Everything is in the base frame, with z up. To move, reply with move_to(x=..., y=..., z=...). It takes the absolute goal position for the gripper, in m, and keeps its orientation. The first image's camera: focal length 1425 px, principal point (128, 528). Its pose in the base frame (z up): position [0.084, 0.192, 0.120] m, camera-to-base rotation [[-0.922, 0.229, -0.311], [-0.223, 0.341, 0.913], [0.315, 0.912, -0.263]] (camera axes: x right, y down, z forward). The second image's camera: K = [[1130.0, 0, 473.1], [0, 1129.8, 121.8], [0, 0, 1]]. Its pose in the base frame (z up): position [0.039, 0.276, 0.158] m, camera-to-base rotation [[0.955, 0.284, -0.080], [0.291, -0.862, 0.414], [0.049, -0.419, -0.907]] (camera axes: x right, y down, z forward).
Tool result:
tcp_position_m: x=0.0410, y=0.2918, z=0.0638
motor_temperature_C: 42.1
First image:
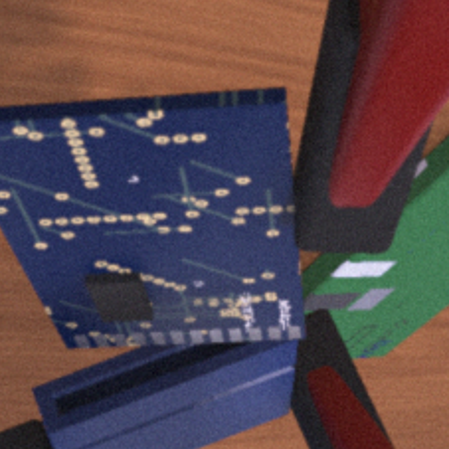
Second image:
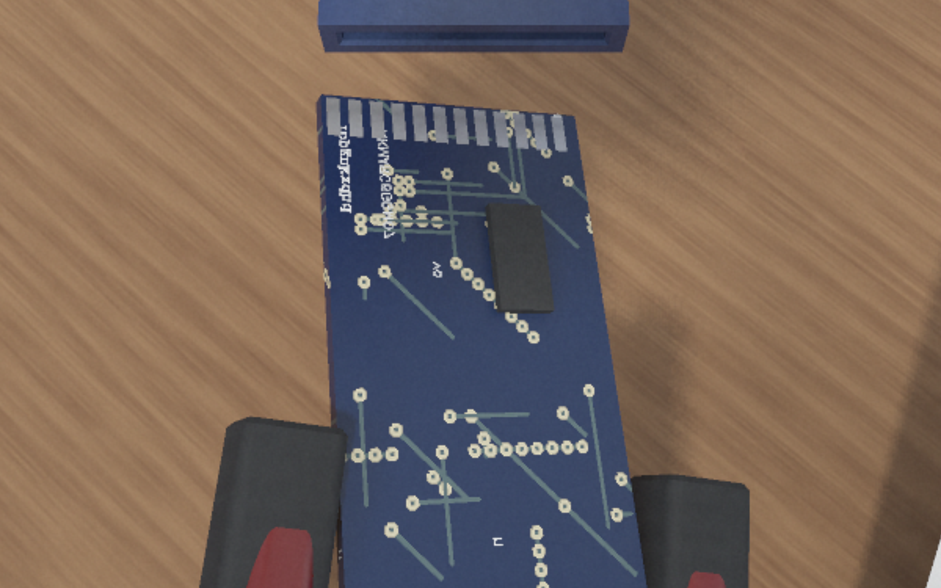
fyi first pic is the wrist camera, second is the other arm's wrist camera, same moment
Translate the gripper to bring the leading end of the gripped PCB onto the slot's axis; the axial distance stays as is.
move_to(x=0.0431, y=0.2925, z=0.0626)
